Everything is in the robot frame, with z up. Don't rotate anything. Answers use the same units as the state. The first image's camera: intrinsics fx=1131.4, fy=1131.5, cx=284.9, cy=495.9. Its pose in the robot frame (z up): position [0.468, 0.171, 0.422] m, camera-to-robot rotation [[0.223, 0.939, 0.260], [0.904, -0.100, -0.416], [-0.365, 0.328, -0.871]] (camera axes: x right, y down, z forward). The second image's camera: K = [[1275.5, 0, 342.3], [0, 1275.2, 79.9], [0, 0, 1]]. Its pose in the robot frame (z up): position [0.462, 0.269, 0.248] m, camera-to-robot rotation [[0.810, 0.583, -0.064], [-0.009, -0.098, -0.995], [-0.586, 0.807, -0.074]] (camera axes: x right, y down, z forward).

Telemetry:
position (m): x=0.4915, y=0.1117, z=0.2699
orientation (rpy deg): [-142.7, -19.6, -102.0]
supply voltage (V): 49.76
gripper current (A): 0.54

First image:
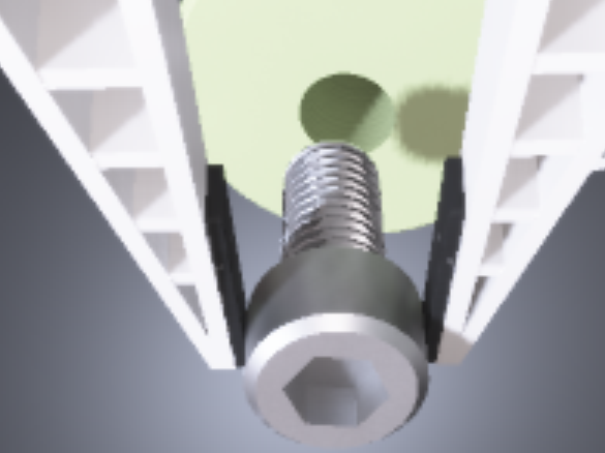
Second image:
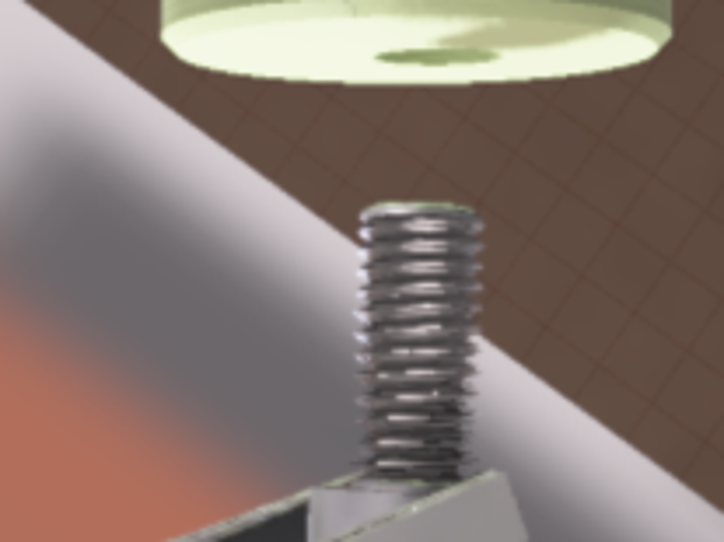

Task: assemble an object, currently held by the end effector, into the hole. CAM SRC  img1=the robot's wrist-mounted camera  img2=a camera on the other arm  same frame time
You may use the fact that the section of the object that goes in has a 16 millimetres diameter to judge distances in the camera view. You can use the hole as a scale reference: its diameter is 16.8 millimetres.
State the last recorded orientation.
[-142.7, -19.6, -102.0]
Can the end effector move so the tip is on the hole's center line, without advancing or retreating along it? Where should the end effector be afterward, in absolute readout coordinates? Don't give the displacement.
x=0.4933, y=0.1110, z=0.2686
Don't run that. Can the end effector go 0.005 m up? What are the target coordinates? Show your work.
Now at x=0.4915, y=0.1117, z=0.2699
Move by x=0.0000, y=0.0000, z=0.0050
x: 0.4915 + 0.0000 = 0.4915
y: 0.1117 + 0.0000 = 0.1117
z: 0.2699 + 0.0050 = 0.2749
=> x=0.4915, y=0.1117, z=0.2749
